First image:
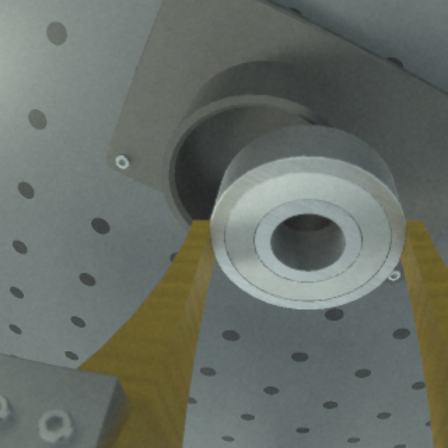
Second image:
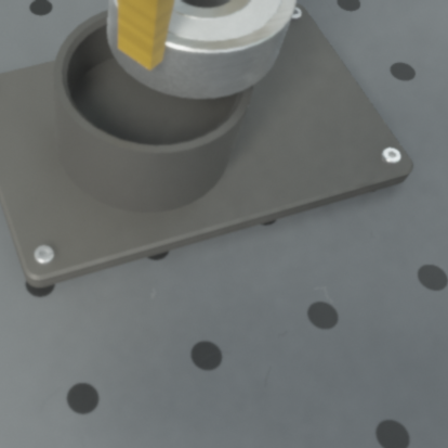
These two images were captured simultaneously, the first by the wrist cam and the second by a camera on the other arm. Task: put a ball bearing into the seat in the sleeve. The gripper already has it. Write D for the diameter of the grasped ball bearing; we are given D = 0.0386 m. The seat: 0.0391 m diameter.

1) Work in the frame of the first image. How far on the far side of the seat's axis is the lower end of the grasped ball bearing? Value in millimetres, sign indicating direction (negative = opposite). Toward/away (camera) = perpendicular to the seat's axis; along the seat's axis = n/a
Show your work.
The first image: leading end at (308, 205), seat at (257, 188)
The second image: leading end at (192, 33), seat at (152, 72)
Let g be the gap along the axis, d the offset away from the first image's camera, and s the offset to the right in the first image
s ≈ 11.4 mm
In the first image it looks 1.9 mm out along the axis: 0.55 g + 0.83 d - 0.08 s = 1.9
In the second image it looks 9.5 mm out along the axis: 0.7 g - 0.46 d + 0.54 s = 9.5
Solving: g = 4.9 mm, d = 0.2 mm
=> 0.2

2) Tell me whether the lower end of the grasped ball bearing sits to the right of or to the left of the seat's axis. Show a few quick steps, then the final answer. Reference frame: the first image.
Leading end at (308, 205), seat at (257, 188)
Gap along the axis ≈ 4.9 mm
Pushed straight in, it lands at (308, 193)
Its miss has a component of 50.6 px to the right
Scale that way ≈ 4.44 px/mm
Offset = 50.6 / 4.44 = 11.4 mm
=> Right

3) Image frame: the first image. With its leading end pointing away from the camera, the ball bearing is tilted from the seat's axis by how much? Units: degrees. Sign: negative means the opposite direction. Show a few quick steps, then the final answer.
If it were straight, the ball bearing would be seen about 35° from end-on
It's seen about 35° from end-on
Its tail end leans 35 - 35 = 0°
=> 0

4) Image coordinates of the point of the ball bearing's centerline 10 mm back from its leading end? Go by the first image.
(308, 233)

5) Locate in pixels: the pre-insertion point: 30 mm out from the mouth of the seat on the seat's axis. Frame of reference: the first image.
(242, 280)

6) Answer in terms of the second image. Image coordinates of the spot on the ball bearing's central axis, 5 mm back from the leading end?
(196, 15)

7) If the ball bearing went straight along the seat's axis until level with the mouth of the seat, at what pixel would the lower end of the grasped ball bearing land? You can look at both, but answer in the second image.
(189, 49)

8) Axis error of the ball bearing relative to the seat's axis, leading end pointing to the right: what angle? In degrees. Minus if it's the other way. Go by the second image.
0
